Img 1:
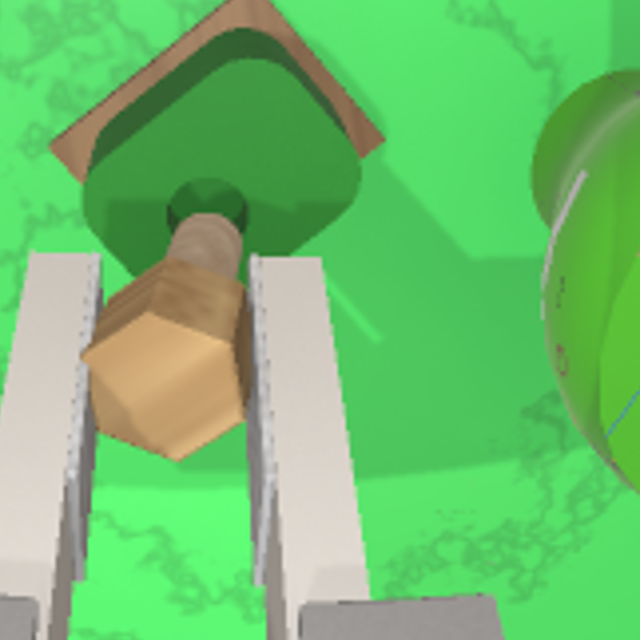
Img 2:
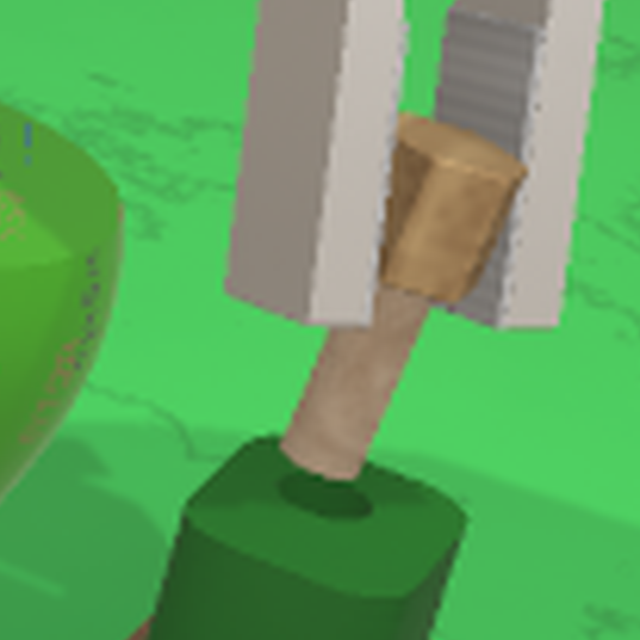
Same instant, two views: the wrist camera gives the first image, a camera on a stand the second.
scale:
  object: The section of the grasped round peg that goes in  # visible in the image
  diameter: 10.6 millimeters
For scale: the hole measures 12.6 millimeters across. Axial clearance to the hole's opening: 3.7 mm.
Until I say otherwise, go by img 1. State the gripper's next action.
Tilt the grasped round peg's back end 7° right, pivoting on its tip. Move the grasped round peg 3.4 mm towards the camera. Then slide it straight in.
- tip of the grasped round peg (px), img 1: (207, 244)
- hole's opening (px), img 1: (207, 215)
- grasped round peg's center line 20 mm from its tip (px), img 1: (191, 299)
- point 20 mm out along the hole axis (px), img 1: (210, 266)
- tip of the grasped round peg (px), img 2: (318, 459)
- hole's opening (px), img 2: (324, 496)
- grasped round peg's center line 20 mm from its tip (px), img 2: (376, 326)
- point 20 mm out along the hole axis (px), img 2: (366, 362)
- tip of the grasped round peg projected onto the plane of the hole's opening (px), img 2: (311, 483)
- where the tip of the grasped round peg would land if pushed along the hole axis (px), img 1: (207, 236)
